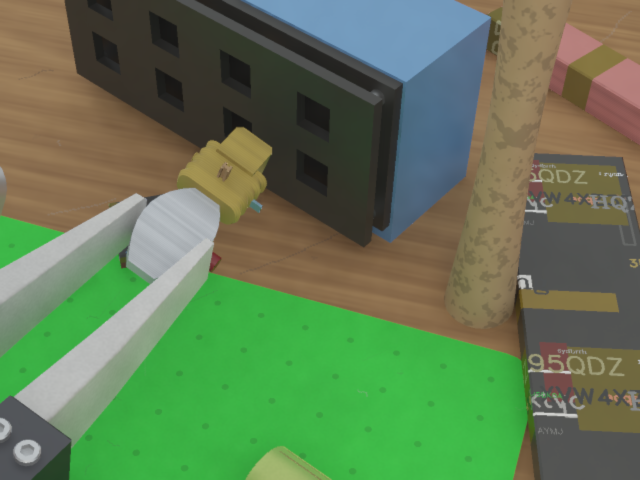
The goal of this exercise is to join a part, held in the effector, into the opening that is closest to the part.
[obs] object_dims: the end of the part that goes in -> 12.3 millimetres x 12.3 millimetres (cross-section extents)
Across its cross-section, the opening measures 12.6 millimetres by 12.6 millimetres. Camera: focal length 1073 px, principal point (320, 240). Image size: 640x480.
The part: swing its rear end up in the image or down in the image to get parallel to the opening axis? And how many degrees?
10 degrees up

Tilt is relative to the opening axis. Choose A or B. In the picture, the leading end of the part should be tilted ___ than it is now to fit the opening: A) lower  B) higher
A

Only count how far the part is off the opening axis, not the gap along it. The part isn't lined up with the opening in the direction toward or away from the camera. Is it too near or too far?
Too far

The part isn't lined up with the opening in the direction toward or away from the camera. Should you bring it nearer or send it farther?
Nearer
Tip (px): (253, 147)
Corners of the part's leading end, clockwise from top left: (243, 127), (271, 147), (262, 166), (235, 147)

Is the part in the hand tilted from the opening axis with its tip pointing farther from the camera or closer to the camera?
Farther

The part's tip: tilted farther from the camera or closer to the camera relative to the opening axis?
Farther
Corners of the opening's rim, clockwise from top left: (296, 91), (330, 109), (328, 142), (296, 124)
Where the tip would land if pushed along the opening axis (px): (300, 113)

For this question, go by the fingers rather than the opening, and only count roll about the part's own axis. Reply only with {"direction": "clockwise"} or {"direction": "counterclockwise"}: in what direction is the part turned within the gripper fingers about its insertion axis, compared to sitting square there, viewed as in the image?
{"direction": "clockwise"}
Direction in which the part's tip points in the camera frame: [0.50, -0.64, 0.58]
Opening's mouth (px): (312, 117)
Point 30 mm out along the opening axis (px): (243, 168)
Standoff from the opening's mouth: 0.0205 m

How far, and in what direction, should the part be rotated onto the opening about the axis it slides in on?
21 degrees counterclockwise

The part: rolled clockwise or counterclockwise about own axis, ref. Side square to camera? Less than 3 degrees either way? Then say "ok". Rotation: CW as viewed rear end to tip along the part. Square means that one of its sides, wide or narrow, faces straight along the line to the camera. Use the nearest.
Counterclockwise
